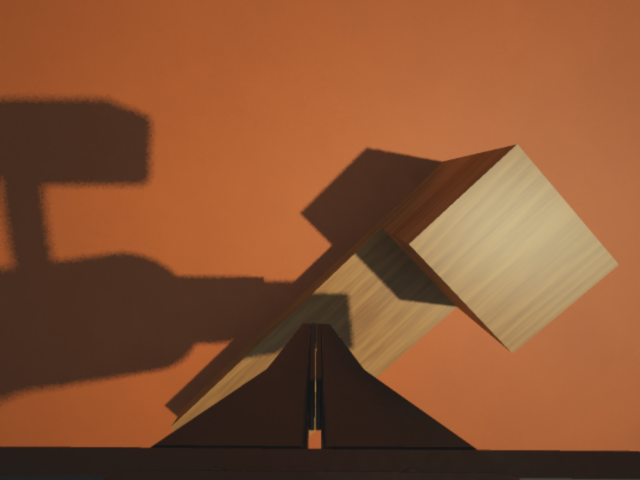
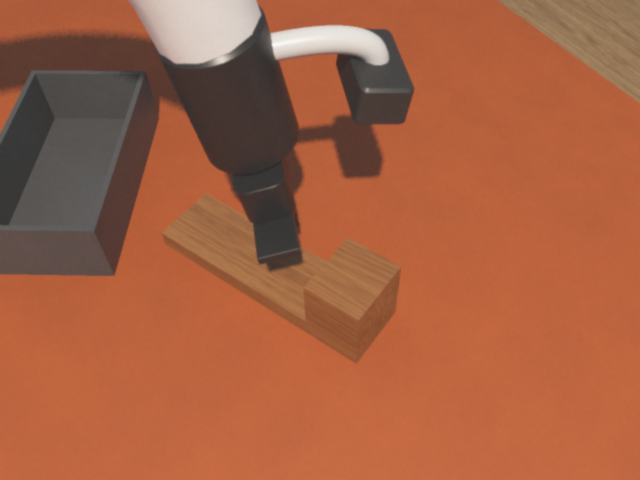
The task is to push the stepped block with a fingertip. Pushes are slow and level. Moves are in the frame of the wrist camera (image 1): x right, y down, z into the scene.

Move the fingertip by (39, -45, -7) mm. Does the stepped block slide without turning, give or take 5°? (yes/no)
no

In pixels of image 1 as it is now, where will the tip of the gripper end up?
(440, 207)
